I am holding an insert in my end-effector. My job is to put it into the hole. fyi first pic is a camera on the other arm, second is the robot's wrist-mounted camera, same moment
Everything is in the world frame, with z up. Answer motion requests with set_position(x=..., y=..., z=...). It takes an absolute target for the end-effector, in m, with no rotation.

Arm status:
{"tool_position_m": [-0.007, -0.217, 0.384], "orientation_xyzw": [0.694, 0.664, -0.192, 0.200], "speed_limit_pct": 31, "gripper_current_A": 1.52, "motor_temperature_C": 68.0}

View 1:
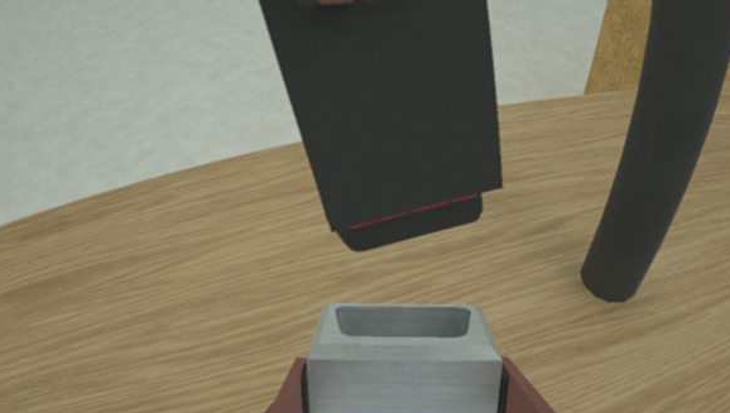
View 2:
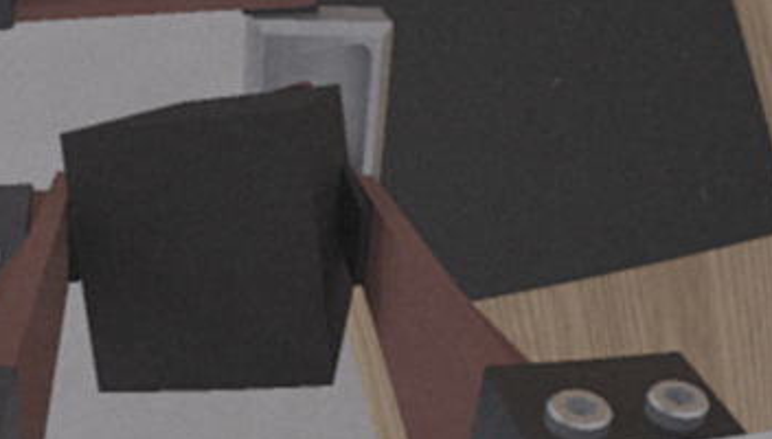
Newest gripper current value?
1.52 A
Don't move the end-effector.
set_position(x=-0.007, y=-0.217, z=0.384)
